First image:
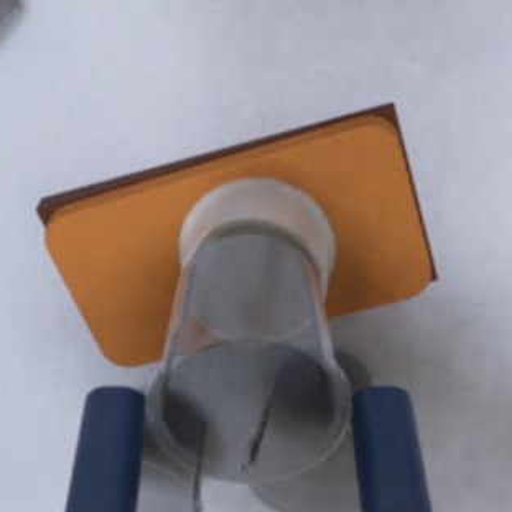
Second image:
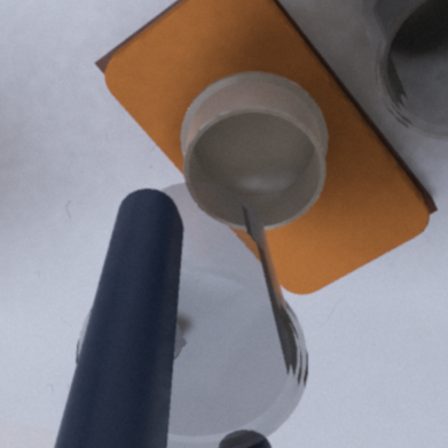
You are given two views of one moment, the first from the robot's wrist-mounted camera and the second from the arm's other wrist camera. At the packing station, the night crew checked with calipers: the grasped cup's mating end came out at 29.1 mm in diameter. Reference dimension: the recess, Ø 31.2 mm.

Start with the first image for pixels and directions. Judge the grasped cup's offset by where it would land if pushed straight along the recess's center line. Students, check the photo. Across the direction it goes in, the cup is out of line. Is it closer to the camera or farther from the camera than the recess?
Closer

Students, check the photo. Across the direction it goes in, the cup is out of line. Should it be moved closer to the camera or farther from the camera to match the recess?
Farther

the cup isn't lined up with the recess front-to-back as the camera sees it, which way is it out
forward, toward the camera

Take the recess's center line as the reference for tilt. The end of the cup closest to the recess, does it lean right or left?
It leans left.

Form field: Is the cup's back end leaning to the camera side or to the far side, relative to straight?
The back end leans 4° to the far side.

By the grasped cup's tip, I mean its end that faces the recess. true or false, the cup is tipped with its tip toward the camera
true

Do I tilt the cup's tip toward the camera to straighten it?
No.
